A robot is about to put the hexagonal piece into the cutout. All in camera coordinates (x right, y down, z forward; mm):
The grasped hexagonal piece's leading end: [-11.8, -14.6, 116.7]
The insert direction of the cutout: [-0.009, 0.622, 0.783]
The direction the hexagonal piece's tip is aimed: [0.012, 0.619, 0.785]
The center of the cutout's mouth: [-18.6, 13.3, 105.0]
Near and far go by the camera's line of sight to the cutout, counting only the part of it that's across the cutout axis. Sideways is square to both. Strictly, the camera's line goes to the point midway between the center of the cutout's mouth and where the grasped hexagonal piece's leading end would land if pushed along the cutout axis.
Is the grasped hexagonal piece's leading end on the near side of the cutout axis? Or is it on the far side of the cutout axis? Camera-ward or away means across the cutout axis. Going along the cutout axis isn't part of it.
far side

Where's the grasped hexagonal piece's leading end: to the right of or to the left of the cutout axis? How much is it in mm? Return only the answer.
right, 12 mm

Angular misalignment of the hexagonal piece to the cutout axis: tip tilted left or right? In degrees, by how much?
right, 1°
